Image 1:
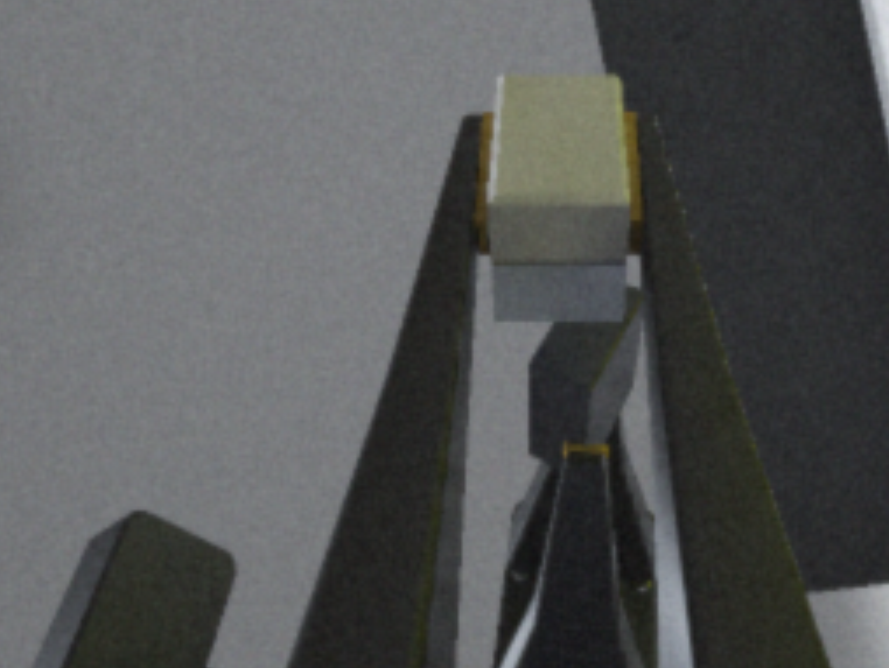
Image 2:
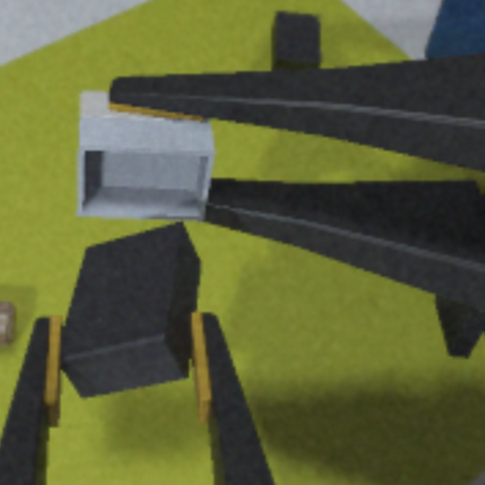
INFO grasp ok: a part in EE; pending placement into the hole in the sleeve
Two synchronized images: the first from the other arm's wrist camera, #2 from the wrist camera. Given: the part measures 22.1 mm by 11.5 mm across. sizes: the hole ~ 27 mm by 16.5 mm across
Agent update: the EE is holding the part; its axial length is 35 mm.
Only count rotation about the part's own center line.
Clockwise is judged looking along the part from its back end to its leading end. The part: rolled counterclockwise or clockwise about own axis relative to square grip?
counterclockwise
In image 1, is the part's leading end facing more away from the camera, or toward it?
toward
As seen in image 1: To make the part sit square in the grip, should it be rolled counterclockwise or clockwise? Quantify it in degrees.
counterclockwise, 23°
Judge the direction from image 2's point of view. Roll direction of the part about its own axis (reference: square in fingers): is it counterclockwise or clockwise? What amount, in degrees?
counterclockwise, 23°
